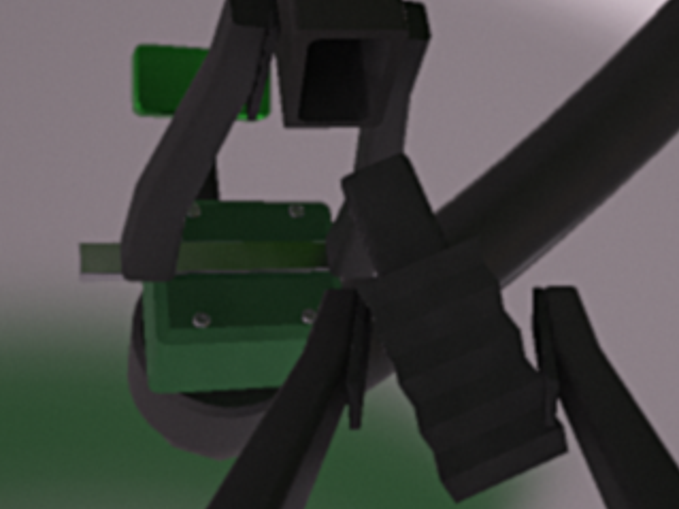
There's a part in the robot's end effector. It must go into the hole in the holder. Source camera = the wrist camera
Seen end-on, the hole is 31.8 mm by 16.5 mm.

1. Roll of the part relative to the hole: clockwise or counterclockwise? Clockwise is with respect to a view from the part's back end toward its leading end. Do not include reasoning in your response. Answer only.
counterclockwise

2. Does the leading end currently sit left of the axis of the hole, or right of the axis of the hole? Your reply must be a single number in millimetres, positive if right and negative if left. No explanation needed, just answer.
4.1

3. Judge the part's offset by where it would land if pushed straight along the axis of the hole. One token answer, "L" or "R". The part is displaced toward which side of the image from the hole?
R

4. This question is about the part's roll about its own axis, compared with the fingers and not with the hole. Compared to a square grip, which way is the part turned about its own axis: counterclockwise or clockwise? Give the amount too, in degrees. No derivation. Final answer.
clockwise, 2°

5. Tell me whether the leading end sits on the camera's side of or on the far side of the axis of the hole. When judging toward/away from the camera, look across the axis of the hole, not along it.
far side

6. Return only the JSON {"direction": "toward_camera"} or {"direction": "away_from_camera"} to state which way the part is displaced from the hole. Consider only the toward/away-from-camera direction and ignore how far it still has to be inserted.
{"direction": "away_from_camera"}

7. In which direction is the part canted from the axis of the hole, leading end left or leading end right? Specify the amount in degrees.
left, 15°

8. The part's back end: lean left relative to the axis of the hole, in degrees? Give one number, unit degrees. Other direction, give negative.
-15

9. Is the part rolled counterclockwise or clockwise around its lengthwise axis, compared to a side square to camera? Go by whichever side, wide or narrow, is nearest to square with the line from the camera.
clockwise

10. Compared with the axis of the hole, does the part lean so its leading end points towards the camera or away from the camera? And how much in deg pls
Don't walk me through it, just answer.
towards, 11°

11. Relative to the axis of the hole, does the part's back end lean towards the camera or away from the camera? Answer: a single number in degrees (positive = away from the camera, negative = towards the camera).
11
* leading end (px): (375,181)
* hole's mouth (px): (341,83)
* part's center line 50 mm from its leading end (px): (467,390)
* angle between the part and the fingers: 56°
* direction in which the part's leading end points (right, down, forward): [-0.41, -0.91, 0.09]
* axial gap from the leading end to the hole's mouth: 15.1 mm
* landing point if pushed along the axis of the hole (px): (366,121)
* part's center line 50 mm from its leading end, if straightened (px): (407,401)
